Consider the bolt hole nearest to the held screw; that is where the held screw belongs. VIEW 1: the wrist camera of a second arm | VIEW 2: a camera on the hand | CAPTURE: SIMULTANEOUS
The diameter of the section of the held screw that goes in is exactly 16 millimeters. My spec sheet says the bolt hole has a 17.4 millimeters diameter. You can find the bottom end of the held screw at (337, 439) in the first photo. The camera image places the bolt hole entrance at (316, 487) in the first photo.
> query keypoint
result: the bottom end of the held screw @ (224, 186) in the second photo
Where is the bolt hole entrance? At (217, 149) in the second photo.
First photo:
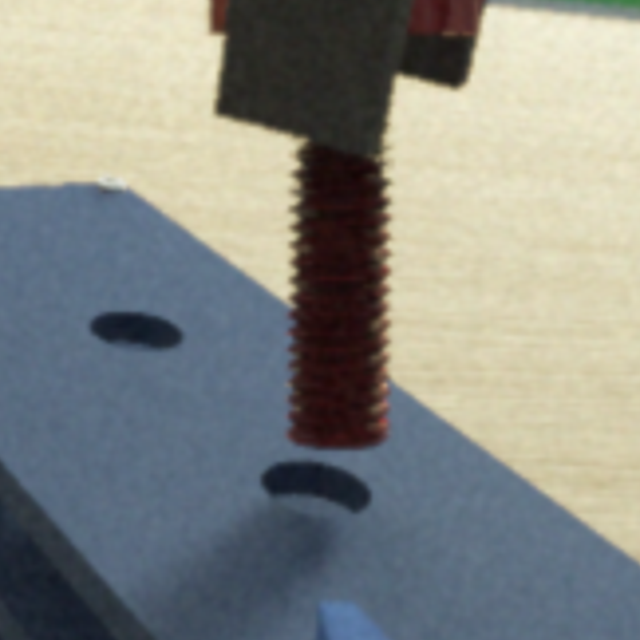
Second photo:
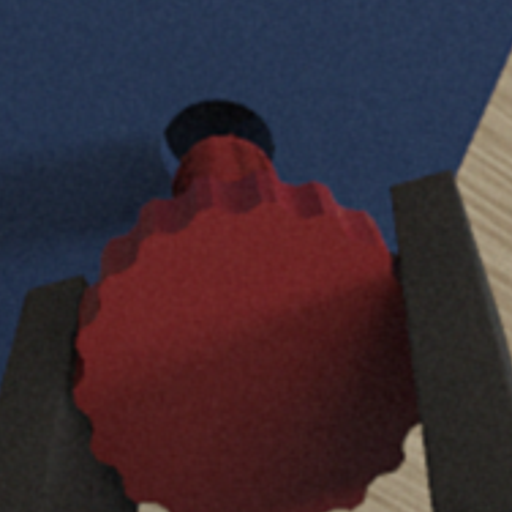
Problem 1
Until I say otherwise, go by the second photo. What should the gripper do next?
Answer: Tilt the held screw's back end 3 degrees to the left and 16 degrees away from the viewer, pivoting on its leading end. Shift the held screw 1.3 mm to the left and 1.2 mm toward the viewer. Then slide it straight in.
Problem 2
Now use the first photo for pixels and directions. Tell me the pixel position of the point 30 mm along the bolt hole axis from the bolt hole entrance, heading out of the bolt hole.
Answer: (353, 308)
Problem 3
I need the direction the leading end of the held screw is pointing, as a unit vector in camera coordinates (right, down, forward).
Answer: [0.01, 0.96, 0.28]
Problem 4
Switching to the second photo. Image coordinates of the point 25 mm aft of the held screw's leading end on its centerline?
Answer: (233, 239)
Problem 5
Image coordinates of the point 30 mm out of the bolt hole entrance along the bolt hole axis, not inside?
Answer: (212, 261)
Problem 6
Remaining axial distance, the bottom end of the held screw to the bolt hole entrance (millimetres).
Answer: 8.7 mm
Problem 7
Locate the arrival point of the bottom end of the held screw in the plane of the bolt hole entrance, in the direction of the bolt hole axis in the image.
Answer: (225, 156)
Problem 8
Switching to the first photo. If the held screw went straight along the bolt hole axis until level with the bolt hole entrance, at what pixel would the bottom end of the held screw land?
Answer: (327, 488)
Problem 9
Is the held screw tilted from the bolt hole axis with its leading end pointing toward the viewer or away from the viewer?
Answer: toward
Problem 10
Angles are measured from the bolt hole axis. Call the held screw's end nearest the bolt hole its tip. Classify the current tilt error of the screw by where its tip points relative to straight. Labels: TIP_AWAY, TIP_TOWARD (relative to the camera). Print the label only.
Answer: TIP_TOWARD
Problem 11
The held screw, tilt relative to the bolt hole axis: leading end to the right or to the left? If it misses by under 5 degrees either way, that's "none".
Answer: right
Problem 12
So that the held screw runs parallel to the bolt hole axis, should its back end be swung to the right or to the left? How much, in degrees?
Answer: 11 degrees right
